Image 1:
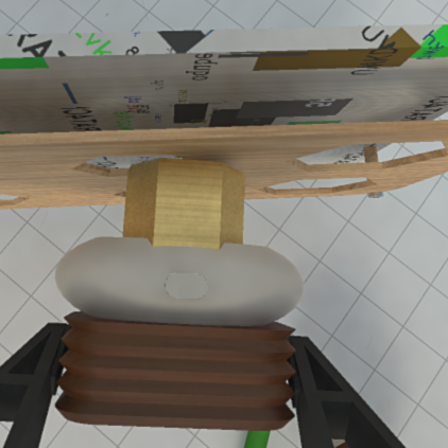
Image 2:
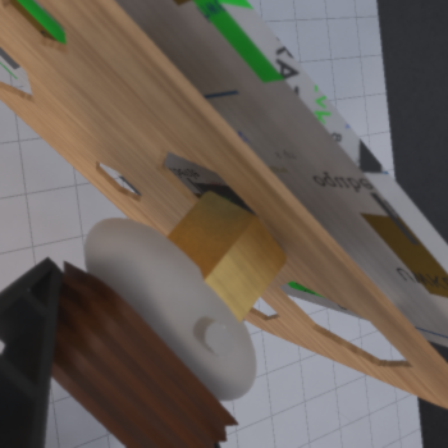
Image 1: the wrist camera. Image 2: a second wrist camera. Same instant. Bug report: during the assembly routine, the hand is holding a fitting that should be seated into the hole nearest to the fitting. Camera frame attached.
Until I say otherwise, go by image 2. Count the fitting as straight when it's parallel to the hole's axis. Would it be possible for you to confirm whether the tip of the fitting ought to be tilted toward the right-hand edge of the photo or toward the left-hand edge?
It ought to be tilted toward the left-hand edge.

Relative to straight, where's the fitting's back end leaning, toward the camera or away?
It's leaning toward the camera.

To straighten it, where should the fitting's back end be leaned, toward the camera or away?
It should be leaned away from the camera.

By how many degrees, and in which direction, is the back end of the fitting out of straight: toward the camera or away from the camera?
3°, toward the camera

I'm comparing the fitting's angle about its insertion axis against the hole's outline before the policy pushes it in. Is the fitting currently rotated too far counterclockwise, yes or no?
No.

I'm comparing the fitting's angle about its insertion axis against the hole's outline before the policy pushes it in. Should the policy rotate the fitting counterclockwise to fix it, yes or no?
Yes.

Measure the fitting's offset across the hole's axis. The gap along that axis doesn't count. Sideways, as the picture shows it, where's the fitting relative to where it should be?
Too far right

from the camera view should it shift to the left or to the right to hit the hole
to the left

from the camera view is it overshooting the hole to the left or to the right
to the right

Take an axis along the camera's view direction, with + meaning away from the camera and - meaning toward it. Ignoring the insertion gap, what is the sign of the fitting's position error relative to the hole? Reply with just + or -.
+

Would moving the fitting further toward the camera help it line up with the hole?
Yes

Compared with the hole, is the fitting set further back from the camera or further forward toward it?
Further back
